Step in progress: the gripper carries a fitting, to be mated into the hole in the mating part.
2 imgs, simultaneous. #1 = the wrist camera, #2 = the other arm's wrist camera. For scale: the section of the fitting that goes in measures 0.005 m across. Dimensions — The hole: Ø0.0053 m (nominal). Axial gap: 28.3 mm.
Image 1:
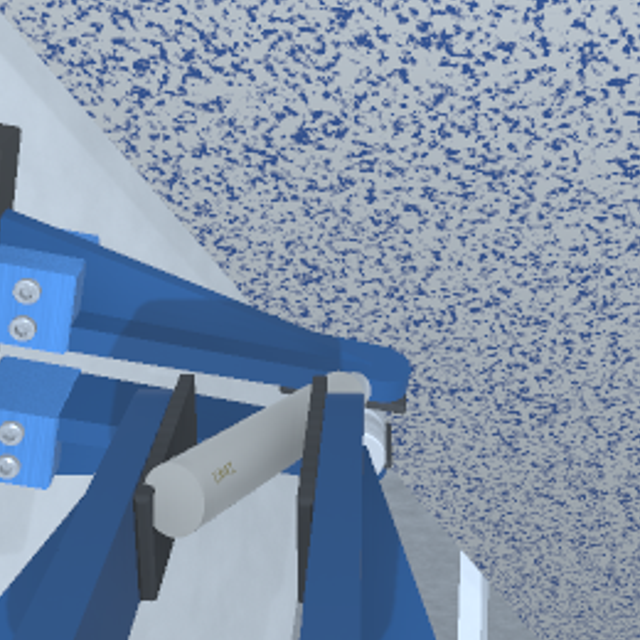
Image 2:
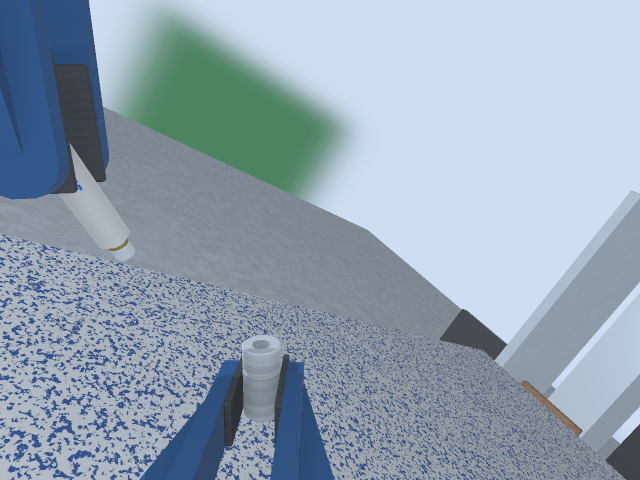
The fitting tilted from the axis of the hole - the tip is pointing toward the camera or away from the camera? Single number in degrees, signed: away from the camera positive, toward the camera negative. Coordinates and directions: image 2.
21
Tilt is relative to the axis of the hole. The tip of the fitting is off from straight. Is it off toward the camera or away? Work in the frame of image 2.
away
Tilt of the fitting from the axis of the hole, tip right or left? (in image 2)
right
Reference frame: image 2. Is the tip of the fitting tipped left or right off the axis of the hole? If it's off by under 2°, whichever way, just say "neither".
right
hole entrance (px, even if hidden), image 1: [356, 458]
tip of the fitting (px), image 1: [356, 388]
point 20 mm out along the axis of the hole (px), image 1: [352, 533]
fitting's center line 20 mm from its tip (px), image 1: [297, 424]
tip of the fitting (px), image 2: [126, 254]
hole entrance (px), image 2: [261, 343]
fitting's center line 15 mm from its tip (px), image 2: [93, 209]
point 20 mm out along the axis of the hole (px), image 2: [260, 279]
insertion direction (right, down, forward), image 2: [-0.03, 0.96, 0.26]
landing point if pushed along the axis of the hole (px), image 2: [136, 351]
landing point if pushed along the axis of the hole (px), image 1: [360, 297]
